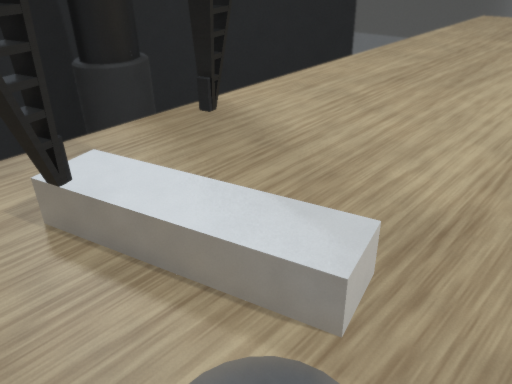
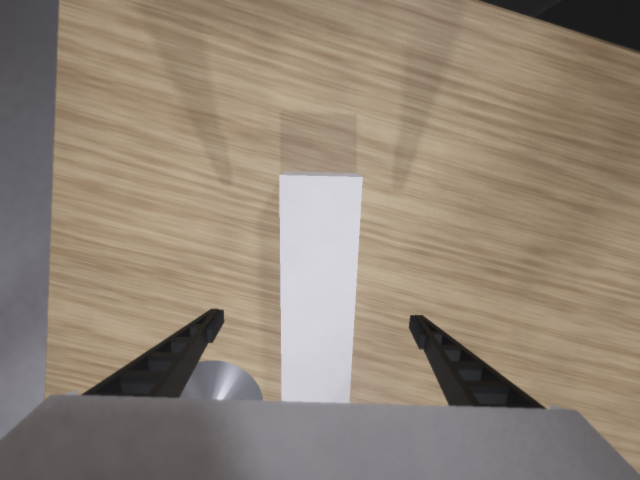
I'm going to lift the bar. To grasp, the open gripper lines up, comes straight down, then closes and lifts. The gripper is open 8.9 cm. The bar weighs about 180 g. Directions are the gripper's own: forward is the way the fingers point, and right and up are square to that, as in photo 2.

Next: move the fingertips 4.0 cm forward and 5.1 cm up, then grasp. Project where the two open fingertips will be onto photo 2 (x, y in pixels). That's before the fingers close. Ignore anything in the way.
[241, 198] and [400, 203]

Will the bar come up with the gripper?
Yes
